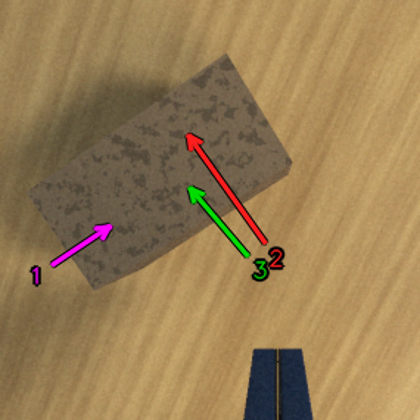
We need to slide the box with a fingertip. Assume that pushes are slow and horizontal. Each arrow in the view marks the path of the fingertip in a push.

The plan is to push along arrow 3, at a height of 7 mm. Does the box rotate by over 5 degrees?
No.
